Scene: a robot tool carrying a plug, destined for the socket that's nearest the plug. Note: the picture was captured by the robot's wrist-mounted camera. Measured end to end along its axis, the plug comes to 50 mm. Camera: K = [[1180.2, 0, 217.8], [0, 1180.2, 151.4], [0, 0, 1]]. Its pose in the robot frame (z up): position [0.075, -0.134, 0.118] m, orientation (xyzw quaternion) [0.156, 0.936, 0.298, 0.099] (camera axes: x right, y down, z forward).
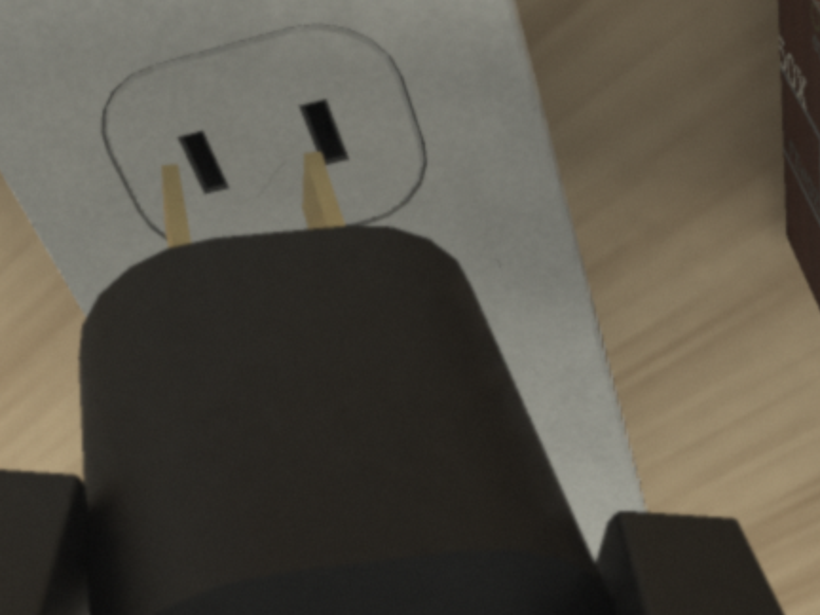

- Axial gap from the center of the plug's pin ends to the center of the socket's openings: 11 mm
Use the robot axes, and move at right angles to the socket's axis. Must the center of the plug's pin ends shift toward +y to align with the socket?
Yes
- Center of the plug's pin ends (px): [240, 184]
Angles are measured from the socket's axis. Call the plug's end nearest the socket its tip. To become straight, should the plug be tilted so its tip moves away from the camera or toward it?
It should be tilted so its tip moves toward the camera.
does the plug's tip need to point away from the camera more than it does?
no
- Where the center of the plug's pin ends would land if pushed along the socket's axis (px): [249, 116]
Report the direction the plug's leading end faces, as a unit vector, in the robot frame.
[0.21, -0.07, -0.98]
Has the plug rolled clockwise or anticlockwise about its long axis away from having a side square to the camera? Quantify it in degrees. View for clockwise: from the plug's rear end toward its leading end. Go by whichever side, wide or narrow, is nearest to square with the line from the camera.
Clockwise, 10.3 degrees
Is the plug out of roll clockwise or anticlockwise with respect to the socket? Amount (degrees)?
Clockwise, 19.8 degrees
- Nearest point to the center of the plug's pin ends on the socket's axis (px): [255, 217]
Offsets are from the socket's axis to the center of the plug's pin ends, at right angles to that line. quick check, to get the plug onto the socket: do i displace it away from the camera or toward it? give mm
away from the camera, 4 mm
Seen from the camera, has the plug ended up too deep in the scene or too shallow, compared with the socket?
Too shallow
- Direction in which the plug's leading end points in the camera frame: [-0.13, -0.58, 0.81]
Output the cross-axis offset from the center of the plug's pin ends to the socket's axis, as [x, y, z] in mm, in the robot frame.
[0.0, 4.0, 0.0]
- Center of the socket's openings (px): [263, 148]
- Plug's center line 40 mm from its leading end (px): [330, 566]
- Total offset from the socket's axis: 4 mm
